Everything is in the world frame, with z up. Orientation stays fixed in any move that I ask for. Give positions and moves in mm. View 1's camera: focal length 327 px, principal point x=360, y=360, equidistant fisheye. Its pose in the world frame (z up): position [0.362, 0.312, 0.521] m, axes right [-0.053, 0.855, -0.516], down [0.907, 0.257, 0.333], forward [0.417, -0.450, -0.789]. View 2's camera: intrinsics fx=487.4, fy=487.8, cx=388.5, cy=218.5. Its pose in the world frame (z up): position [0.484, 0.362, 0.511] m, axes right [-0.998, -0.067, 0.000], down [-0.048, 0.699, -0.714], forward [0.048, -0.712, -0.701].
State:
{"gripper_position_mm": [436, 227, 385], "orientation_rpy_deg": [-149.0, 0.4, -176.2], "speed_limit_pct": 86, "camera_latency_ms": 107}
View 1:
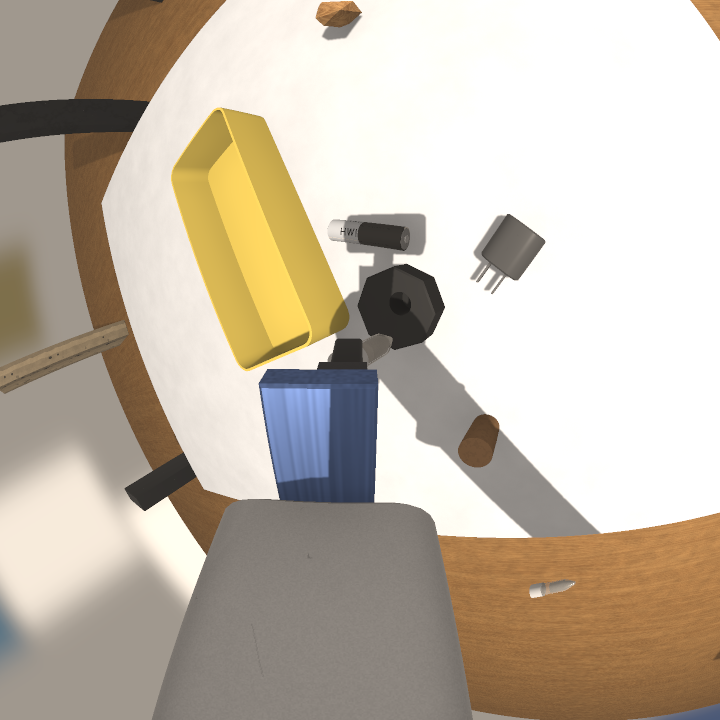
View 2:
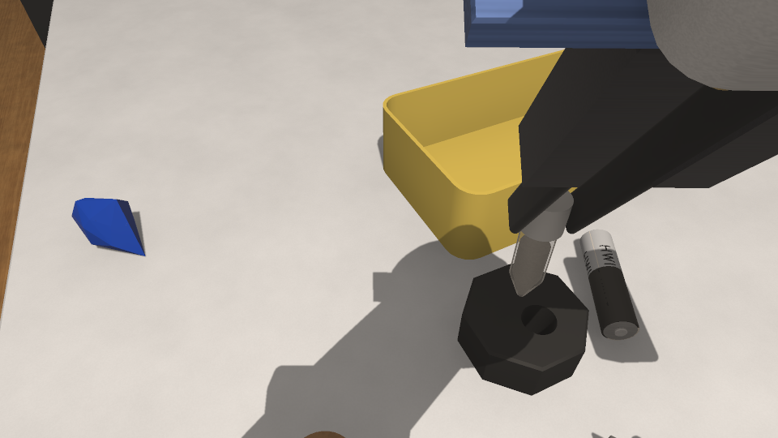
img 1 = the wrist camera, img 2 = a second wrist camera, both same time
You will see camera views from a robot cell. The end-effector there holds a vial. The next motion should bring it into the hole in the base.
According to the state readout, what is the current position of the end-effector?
[436, 227, 385]
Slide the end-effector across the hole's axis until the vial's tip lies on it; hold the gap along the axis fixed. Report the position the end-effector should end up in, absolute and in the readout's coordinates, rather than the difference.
[420, 218, 385]
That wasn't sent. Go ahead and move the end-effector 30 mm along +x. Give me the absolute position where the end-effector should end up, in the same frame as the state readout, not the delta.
[466, 227, 385]
